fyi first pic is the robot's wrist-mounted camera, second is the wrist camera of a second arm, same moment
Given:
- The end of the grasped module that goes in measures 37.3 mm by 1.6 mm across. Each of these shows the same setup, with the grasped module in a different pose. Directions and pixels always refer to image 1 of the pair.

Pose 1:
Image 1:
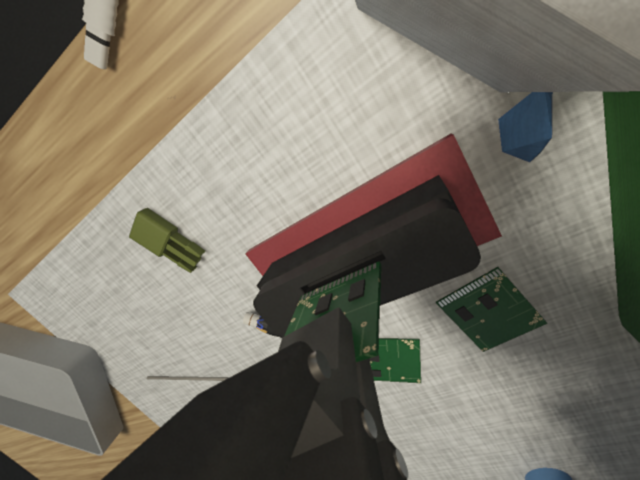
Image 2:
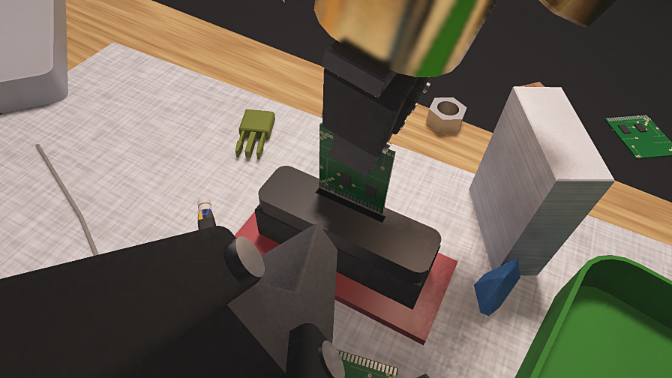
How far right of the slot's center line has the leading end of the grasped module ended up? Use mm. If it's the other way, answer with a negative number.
0.1

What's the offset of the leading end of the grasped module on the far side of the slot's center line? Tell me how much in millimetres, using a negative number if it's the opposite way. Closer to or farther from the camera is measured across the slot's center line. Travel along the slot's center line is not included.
-0.1

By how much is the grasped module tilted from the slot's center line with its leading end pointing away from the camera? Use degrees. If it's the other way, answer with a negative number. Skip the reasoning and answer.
0

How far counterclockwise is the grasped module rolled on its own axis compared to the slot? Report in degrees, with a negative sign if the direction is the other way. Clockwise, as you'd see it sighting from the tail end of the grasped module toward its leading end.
0

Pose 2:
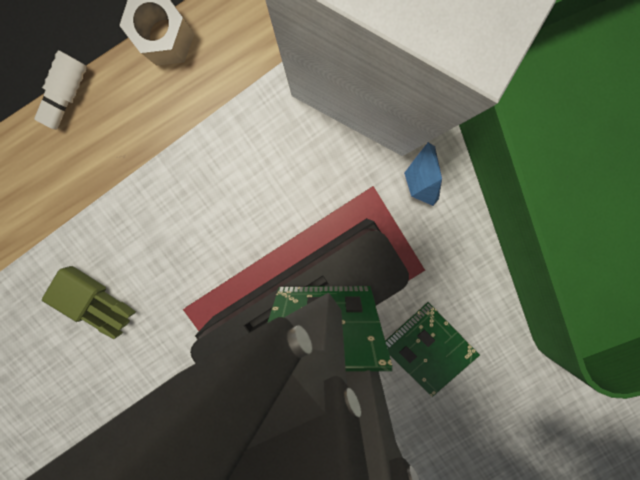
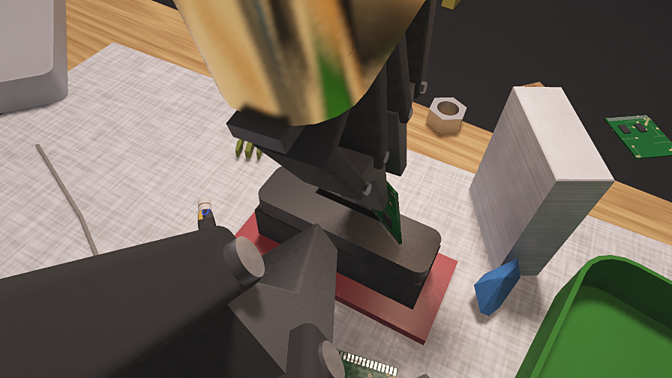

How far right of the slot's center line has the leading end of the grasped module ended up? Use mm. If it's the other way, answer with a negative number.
14.7

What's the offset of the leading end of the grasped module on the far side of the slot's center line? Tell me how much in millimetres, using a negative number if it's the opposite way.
-10.7

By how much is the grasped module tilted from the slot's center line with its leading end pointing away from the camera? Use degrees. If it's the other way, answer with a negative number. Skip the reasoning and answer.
-12

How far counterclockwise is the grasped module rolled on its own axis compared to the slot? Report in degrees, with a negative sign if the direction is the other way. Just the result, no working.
-32

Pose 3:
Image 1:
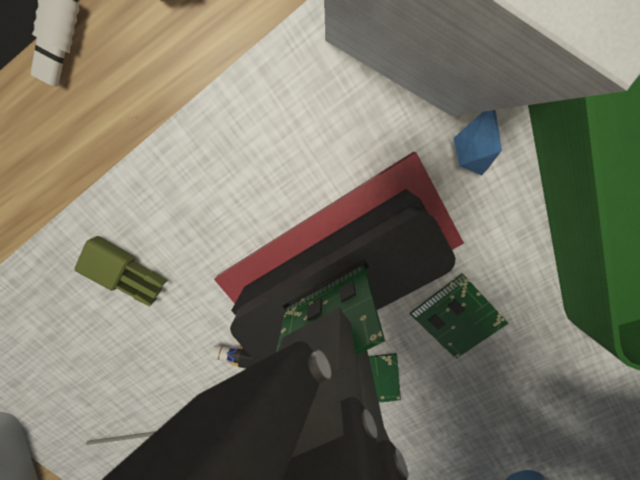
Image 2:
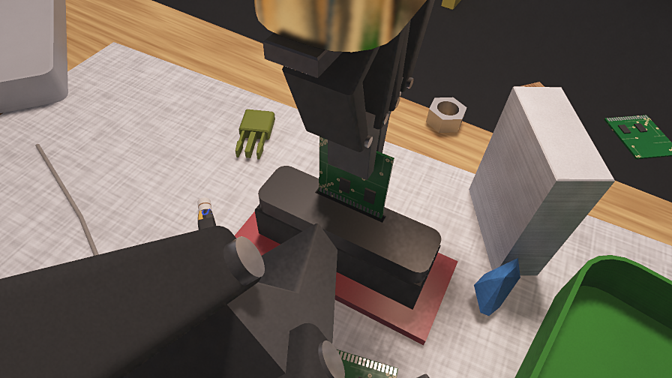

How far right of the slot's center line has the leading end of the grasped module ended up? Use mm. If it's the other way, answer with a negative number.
0.0

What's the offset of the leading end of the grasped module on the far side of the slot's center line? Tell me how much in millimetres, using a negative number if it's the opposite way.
0.0

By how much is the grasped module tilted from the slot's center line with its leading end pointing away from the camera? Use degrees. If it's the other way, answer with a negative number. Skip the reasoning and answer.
0

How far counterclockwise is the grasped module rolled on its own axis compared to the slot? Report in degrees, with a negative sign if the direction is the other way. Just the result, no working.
0

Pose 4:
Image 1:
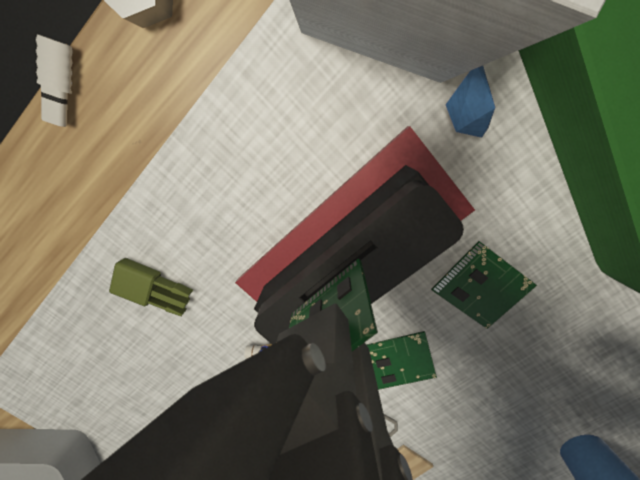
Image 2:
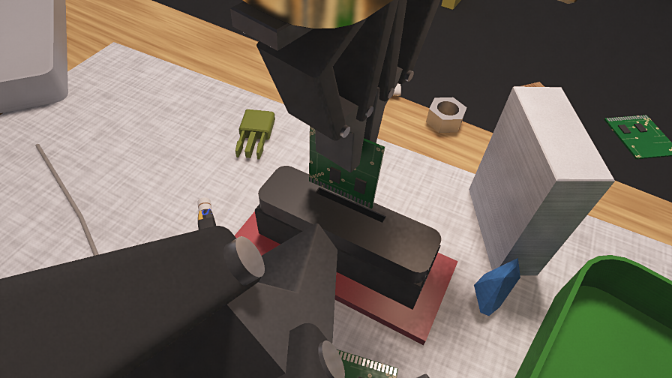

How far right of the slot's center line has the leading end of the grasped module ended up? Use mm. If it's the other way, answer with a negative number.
-4.6

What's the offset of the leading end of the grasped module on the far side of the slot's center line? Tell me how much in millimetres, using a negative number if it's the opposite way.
4.1

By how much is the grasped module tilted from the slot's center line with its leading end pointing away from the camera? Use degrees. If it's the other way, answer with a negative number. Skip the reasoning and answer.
1

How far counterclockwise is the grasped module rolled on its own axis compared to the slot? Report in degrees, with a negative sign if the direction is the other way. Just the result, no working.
1

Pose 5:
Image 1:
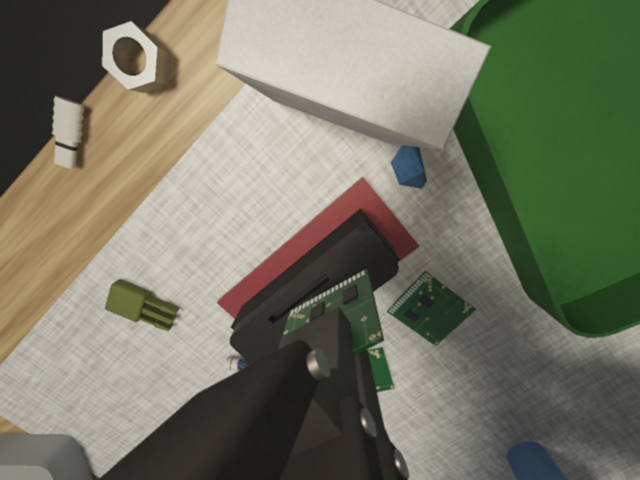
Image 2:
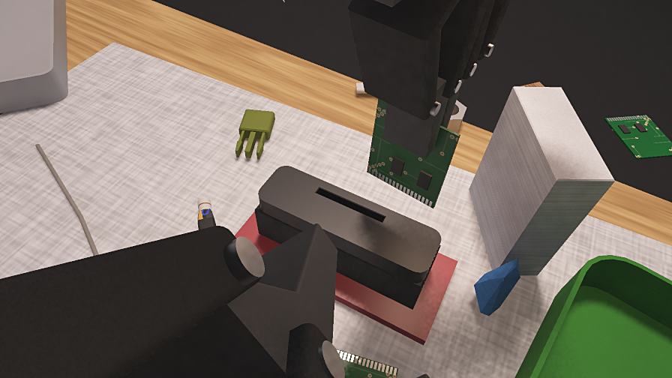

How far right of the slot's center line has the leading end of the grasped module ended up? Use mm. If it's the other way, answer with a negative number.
13.2

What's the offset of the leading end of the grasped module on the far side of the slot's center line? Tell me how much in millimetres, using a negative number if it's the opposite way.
-19.9

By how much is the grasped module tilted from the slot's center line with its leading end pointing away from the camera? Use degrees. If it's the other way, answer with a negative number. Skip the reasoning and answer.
2

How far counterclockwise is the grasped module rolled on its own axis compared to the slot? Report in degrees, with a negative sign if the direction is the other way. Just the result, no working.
-8
